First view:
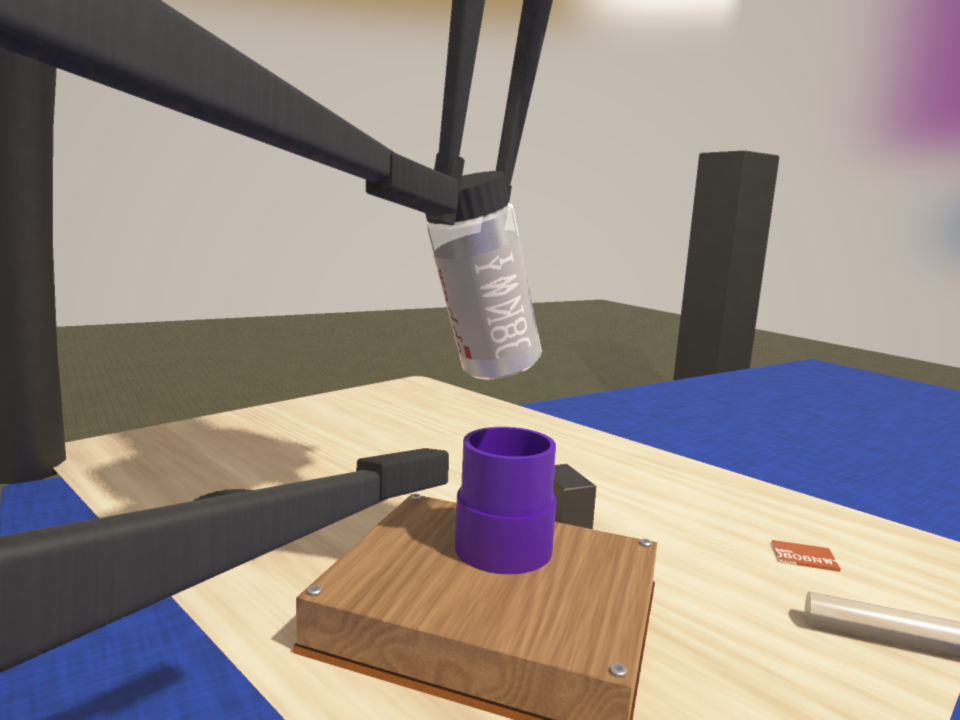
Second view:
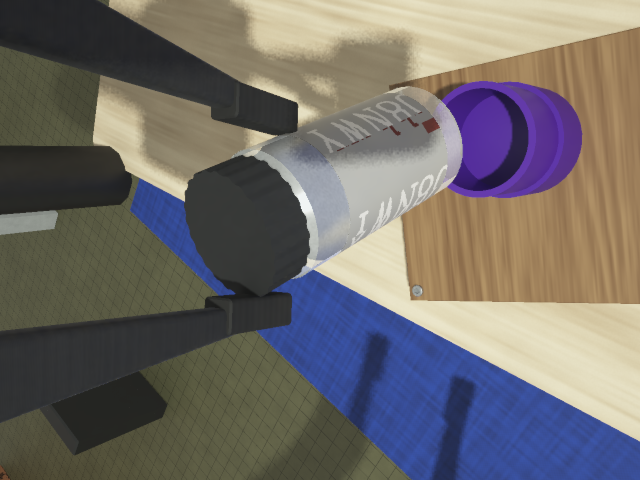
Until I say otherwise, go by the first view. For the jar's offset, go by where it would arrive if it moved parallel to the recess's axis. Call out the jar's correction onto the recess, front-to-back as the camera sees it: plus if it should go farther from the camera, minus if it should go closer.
-2 mm
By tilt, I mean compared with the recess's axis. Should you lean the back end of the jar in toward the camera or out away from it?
away
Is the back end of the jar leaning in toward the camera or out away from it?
toward
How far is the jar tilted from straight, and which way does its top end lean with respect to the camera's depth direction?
13 degrees, top end toward the camera
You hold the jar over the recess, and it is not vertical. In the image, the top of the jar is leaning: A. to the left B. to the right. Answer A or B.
A
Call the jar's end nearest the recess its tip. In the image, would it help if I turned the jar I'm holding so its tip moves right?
No
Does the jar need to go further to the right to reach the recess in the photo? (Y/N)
Y
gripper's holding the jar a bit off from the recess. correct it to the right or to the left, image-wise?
to the right
